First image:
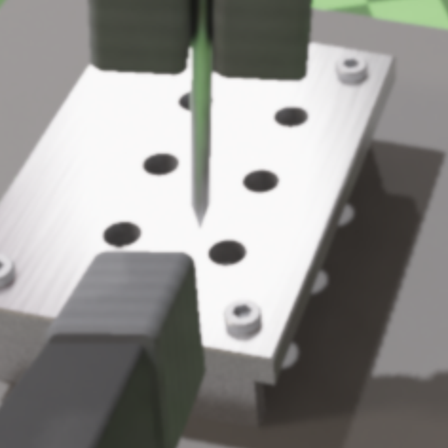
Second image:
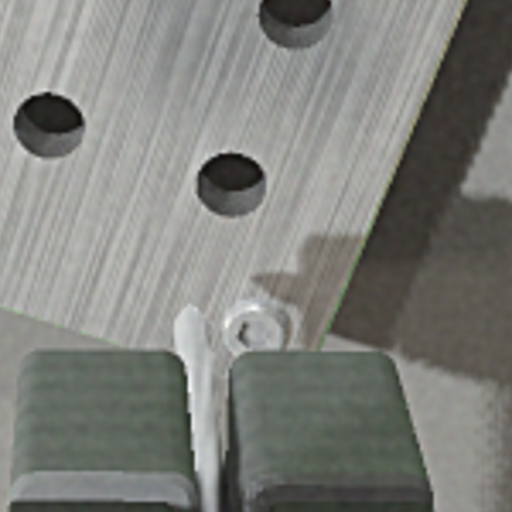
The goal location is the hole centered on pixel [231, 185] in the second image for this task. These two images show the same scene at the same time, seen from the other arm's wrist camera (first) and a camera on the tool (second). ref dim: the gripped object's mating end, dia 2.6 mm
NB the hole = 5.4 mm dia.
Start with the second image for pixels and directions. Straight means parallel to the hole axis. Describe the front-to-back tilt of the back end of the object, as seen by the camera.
Leaning toward the camera

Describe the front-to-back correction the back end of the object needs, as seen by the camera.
Leaning away from the camera

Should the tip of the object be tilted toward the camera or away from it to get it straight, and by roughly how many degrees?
Toward the camera, 6°

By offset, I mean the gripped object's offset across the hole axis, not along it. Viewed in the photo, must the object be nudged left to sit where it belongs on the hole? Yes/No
No

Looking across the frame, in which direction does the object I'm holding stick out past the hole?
To the left.

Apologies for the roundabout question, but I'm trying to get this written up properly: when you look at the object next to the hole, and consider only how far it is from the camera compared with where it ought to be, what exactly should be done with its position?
Move it closer to the camera

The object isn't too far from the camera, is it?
Yes, it is.

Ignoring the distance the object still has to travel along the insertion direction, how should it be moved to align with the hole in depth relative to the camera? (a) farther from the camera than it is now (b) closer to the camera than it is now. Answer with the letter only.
b

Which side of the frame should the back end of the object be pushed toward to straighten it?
Left

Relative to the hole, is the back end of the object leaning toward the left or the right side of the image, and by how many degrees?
Toward the right side, 5 degrees
